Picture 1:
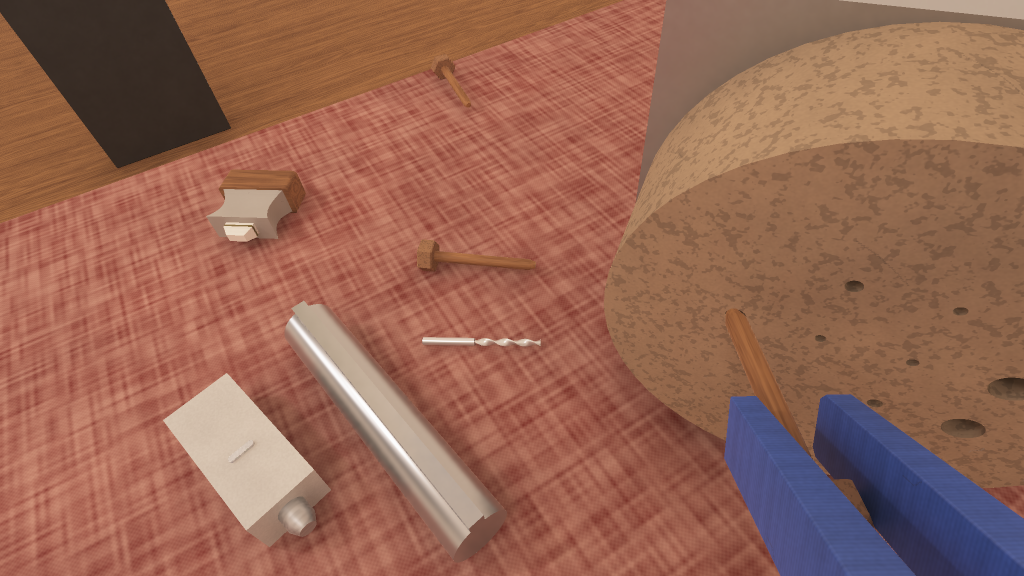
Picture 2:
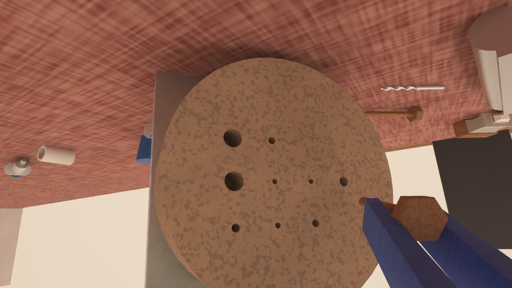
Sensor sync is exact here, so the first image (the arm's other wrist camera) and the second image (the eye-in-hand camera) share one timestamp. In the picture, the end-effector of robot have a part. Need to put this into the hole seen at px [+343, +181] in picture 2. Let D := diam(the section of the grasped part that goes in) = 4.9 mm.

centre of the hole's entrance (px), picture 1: (735,316)
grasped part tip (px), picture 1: (732,312)
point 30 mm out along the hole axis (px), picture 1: (715,416)
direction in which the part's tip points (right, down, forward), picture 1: [0.00, -0.65, 0.76]
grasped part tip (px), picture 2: (361,201)
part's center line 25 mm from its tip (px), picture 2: (383,207)
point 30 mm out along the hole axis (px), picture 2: (388,171)
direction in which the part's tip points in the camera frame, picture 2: [0.02, 0.10, 0.99]
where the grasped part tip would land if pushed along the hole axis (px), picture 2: (350,202)
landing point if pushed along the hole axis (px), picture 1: (737,286)
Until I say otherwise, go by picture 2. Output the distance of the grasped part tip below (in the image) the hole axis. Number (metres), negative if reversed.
0.011
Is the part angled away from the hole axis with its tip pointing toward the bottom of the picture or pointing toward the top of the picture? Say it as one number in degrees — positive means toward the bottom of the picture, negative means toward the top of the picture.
-6.8
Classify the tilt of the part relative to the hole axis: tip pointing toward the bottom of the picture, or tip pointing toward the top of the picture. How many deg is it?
6.8° up
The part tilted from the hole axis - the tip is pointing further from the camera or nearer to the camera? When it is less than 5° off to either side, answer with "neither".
further
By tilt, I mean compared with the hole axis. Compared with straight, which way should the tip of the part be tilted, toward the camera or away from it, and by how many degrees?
Toward the camera, 24.1°
